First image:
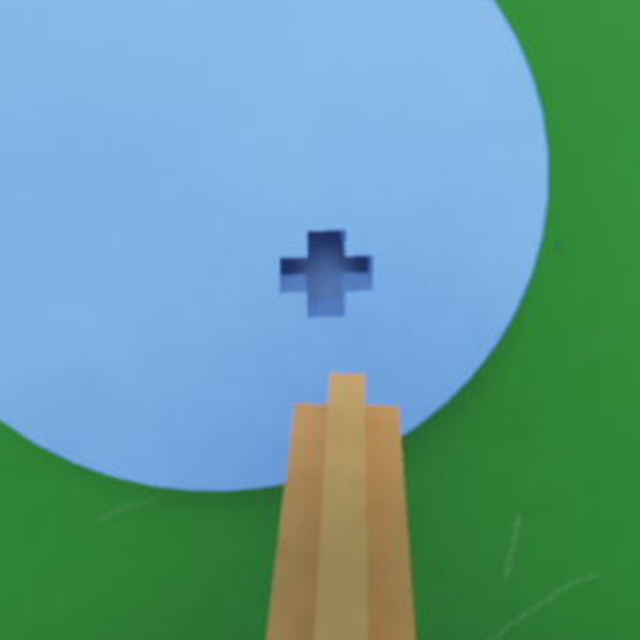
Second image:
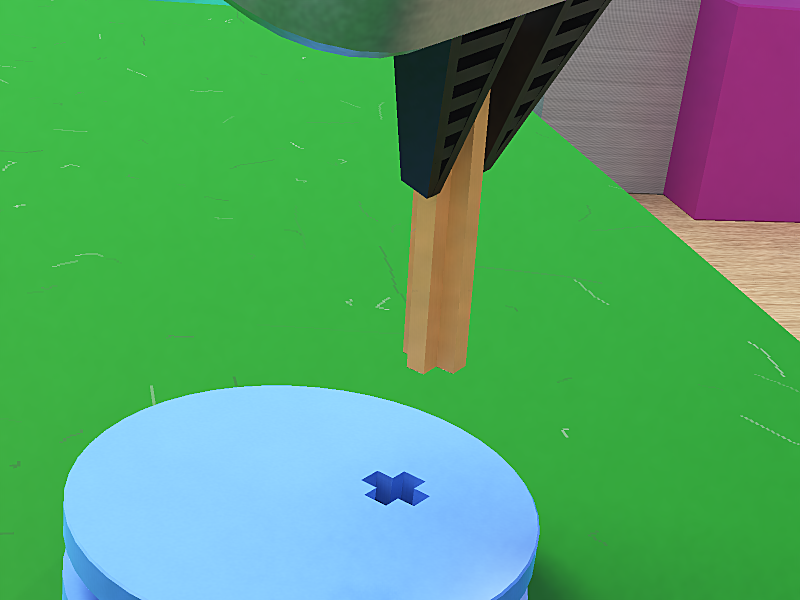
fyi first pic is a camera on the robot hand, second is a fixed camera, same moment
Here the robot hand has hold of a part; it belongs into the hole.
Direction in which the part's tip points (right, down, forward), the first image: [0.01, -0.28, 0.96]
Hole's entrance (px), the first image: (326, 274)
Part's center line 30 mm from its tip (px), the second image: (445, 211)
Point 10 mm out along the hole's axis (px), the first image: (331, 304)
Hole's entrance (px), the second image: (395, 488)

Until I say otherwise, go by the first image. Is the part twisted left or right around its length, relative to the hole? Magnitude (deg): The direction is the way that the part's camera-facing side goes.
Right, 1°
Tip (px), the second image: (433, 359)
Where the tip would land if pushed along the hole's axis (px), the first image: (327, 305)
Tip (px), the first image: (346, 419)
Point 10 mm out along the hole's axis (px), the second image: (401, 443)
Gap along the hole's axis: 29.7 mm
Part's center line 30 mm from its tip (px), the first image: (341, 616)

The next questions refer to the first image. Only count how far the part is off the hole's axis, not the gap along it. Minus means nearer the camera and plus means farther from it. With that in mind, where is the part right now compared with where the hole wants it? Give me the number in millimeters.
+4.7 mm

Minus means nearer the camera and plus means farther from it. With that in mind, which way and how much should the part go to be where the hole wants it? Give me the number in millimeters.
-4.7 mm
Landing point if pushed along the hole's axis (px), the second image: (415, 497)

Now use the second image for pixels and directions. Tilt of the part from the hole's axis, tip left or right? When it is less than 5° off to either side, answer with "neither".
neither

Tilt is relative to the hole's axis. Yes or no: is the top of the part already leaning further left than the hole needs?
yes

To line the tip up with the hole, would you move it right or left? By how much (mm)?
Left, 4.1 mm

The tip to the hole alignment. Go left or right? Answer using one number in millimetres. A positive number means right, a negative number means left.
-4.1
